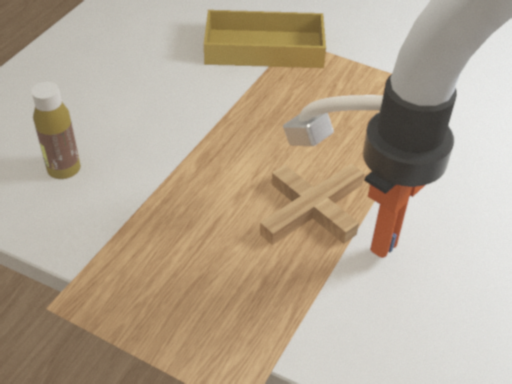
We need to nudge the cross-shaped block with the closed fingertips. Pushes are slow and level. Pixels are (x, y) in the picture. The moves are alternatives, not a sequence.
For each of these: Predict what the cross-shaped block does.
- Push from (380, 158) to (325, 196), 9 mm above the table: It slides along with almost no turn.
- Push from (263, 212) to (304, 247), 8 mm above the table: It slides, and turns counterclockwise by about 40° (seen from above).
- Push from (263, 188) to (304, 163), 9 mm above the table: It slides, and turns clockwise by about 45° (seen from above).
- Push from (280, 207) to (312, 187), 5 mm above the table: It slides, and turns clockwise by about 25° (seen from above).
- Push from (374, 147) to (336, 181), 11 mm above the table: It slides along with almost no turn.
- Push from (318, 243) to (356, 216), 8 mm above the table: It slides, and turns counterclockwise by about 35° (seen from above).
